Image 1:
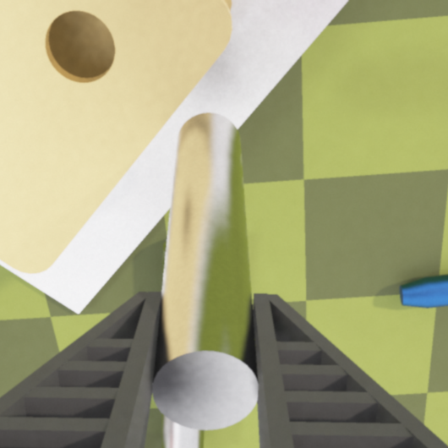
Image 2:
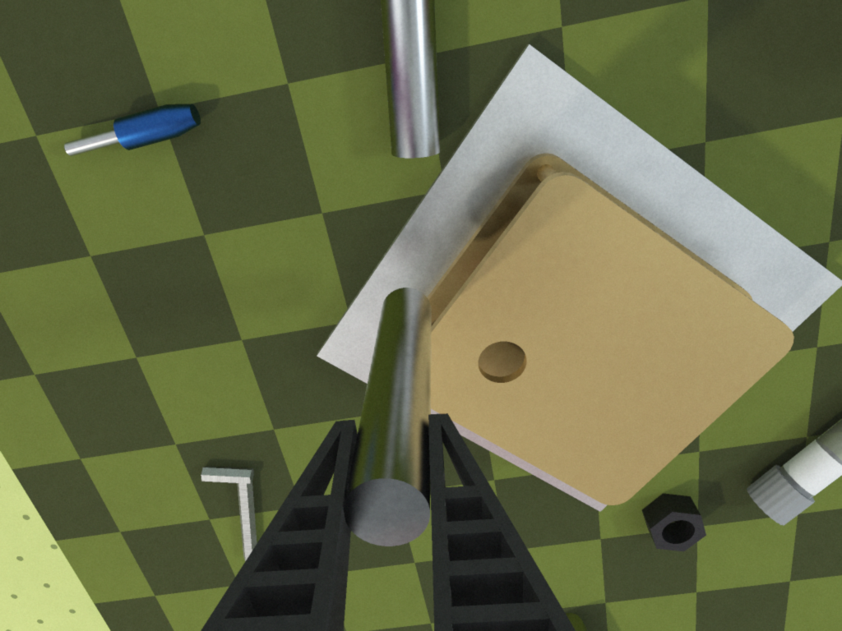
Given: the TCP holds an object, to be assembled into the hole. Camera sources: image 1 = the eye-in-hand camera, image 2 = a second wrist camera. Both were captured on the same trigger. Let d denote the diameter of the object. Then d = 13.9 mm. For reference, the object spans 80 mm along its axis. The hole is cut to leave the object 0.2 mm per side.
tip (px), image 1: [208, 143]
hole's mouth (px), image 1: [80, 47]
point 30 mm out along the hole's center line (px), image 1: [50, 93]
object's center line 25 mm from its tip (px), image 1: [208, 196]
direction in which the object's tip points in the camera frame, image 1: [-0.01, -0.60, 0.80]
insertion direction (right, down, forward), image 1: [0.01, -0.57, 0.82]
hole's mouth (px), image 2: [502, 362]
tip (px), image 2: [406, 310]
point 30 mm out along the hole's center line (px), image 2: [517, 425]
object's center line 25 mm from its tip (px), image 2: [402, 352]
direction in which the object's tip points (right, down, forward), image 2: [0.03, -0.40, 0.91]
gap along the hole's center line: 0.5 mm
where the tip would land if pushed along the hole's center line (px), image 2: [406, 309]
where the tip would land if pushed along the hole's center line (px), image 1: [208, 142]

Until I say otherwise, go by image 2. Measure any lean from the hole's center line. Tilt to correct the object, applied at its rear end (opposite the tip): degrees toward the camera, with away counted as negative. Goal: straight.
-2°

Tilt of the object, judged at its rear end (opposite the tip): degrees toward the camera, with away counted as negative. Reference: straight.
2°

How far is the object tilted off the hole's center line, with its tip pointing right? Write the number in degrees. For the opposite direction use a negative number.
+1

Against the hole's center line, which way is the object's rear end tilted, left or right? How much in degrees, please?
1 deg left

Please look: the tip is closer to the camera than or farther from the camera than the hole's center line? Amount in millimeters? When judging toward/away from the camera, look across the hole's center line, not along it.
20.5 mm closer

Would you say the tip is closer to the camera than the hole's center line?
yes
